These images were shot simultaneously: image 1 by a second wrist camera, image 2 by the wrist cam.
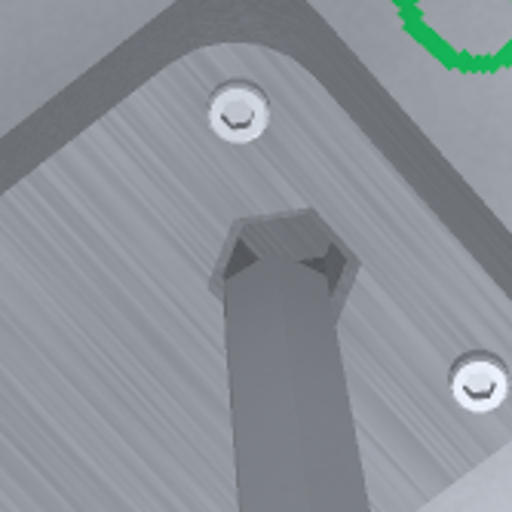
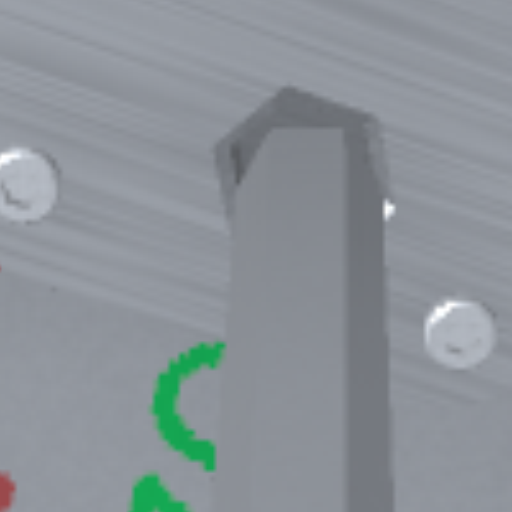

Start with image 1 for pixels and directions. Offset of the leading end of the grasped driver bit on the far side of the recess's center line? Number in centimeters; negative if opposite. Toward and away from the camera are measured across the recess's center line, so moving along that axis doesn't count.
+0.05

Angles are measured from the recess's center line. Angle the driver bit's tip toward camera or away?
toward

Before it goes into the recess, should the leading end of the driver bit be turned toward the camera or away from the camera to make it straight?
toward

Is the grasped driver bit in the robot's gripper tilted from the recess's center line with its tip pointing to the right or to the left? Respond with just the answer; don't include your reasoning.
Left

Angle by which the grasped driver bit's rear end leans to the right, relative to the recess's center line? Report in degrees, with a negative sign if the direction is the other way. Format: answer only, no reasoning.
+4

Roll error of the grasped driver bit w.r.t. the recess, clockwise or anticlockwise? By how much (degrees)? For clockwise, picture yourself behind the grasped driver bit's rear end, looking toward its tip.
22 deg anticlockwise

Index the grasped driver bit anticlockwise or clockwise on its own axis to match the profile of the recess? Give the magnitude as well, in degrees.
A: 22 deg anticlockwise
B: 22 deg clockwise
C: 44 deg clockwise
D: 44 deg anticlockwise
B
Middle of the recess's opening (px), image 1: (284, 275)
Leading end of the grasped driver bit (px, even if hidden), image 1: (275, 303)
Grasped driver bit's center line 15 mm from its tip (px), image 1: (288, 402)
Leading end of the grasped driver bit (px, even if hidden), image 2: (309, 183)
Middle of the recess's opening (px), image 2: (304, 178)
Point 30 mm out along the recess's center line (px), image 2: (316, 370)
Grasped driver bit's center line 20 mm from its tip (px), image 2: (306, 344)
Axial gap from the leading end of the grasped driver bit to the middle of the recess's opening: 0.33 cm
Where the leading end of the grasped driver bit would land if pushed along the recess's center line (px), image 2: (308, 166)
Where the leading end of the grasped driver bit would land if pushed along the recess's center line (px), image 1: (276, 281)
